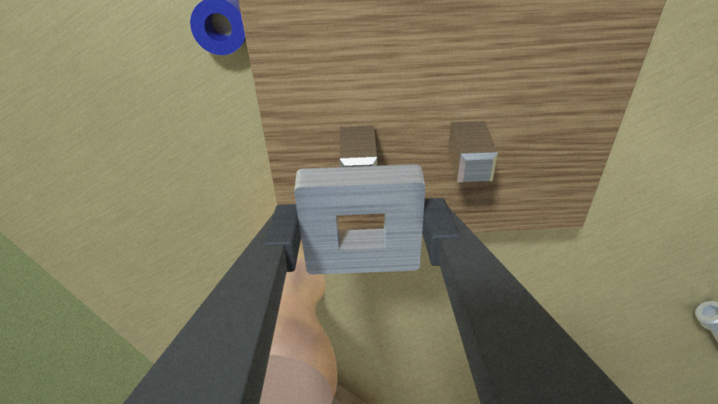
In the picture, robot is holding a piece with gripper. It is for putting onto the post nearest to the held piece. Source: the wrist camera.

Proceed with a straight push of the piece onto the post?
Not yet. Shift the piece 0.8 mm away from the viewer. Then slide it straight on.
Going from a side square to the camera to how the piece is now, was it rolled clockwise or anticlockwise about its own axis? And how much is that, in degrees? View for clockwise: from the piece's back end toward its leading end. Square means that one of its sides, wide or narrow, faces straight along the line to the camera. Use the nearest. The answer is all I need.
0 degrees
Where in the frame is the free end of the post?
[359, 175]
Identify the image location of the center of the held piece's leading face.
[360, 212]
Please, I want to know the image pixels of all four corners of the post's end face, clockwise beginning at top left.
[344, 165], [372, 164], [372, 185], [346, 186]
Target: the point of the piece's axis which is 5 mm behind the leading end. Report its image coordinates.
[361, 223]
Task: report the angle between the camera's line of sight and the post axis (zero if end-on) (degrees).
38 degrees
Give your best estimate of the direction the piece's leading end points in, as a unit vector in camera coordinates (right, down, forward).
[-0.02, -0.65, 0.76]
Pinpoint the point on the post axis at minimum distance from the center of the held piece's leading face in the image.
[360, 214]
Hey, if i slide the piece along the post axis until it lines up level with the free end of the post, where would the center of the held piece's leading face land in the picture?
[359, 173]
